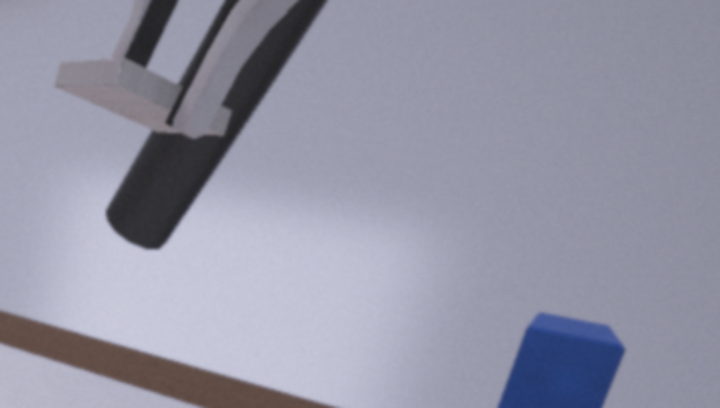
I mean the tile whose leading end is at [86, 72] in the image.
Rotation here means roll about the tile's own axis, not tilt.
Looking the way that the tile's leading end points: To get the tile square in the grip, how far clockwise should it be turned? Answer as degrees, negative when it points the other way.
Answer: -16
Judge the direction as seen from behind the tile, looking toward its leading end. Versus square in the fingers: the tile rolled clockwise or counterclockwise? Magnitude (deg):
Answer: 16 deg clockwise
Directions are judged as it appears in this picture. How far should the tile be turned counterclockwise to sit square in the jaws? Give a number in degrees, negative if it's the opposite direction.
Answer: -16
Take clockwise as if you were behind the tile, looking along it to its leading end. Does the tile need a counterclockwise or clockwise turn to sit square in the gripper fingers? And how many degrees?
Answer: 16 deg counterclockwise
